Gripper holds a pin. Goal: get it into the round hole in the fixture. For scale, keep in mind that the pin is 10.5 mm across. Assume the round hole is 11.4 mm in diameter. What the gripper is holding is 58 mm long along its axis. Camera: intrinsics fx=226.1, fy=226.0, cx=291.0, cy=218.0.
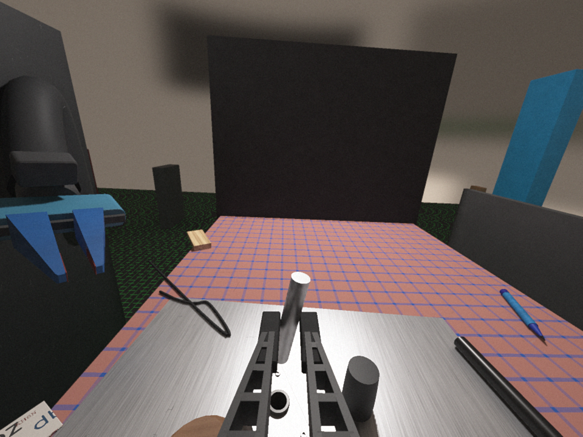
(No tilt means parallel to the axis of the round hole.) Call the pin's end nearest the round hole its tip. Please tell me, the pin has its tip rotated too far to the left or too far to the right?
Too far to the left.
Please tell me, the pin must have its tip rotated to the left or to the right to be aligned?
To the right.
